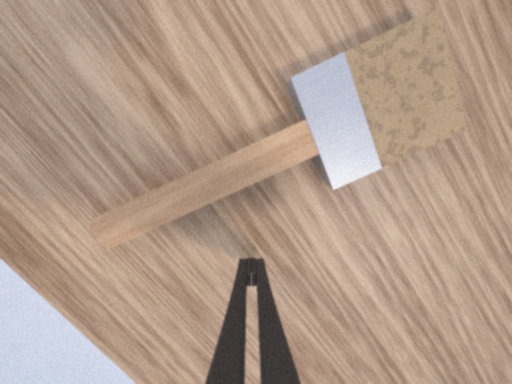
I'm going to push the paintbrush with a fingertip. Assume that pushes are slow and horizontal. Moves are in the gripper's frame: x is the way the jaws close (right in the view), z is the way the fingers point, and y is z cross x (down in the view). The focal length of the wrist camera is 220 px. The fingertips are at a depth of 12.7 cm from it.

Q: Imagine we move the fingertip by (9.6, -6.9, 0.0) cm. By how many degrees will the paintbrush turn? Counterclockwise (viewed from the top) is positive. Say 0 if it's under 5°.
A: 0
